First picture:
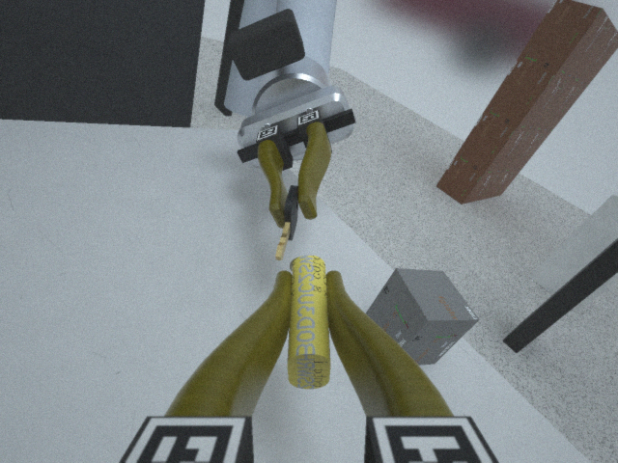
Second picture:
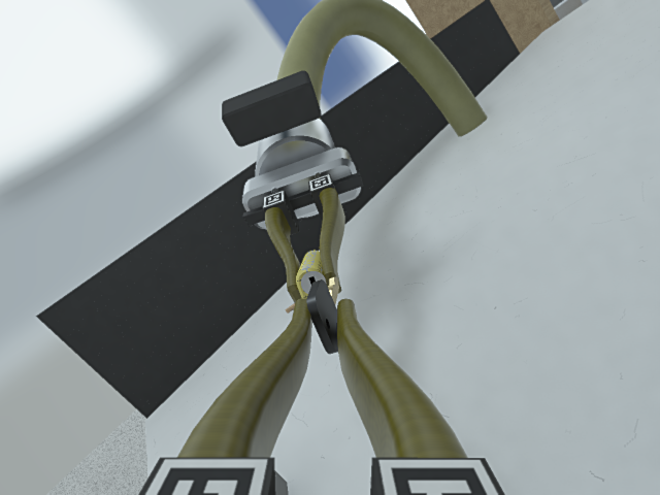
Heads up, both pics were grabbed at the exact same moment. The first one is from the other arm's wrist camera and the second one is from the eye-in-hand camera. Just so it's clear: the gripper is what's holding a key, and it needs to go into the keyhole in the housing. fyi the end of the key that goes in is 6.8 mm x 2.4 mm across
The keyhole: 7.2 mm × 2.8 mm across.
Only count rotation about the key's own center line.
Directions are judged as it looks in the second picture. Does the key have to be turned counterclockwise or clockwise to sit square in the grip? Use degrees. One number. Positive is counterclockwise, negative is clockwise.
-22.2
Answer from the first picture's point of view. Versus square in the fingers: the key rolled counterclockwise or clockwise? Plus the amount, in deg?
22.2° clockwise
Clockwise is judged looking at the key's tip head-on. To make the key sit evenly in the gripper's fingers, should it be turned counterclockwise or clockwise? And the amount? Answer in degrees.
22.2° counterclockwise
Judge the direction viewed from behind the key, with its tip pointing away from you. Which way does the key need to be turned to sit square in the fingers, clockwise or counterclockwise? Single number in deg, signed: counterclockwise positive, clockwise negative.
-22.2
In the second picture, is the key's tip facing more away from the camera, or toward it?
away
